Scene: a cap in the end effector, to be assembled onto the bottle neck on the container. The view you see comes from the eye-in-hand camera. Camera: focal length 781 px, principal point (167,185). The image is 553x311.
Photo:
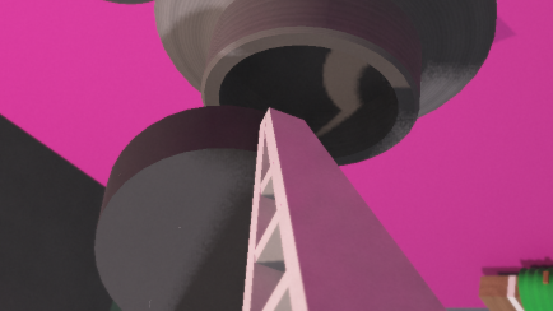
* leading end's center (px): (220,208)
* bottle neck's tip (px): (306,107)
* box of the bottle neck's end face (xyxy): [204, 33, 414, 166]
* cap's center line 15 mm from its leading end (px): (220,247)
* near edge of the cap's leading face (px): (227,104)
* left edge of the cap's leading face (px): (105,197)
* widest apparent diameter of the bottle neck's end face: 211 px
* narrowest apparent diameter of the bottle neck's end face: 132 px
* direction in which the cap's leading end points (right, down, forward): [0.06, -0.55, 0.83]

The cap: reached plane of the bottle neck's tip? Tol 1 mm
no
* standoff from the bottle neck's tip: 20 mm
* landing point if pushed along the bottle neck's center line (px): (234,140)
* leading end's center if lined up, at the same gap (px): (296,179)

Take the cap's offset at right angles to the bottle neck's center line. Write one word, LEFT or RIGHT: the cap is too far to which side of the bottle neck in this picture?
LEFT

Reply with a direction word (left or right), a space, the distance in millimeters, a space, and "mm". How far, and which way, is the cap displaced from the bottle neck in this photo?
left 16 mm

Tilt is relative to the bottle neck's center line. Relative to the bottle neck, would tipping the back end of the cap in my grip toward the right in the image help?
No

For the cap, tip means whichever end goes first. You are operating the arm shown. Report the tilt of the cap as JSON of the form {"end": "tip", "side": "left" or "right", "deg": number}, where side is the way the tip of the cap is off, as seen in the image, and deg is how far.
{"end": "tip", "side": "left", "deg": 7}

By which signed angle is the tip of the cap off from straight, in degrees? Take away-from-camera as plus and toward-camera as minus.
+24°

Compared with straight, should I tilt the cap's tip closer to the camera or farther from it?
Closer to the camera.

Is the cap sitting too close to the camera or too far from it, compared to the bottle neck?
Too far

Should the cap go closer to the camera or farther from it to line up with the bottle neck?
Closer
